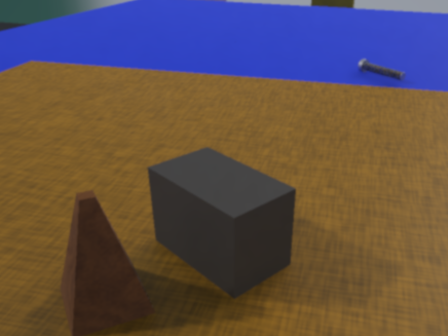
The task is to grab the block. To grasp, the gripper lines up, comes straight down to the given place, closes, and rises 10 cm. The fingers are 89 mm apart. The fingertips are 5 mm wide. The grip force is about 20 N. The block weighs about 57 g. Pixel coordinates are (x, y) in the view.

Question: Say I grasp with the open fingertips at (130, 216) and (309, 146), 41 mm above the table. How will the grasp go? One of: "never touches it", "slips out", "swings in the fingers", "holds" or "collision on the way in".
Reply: never touches it
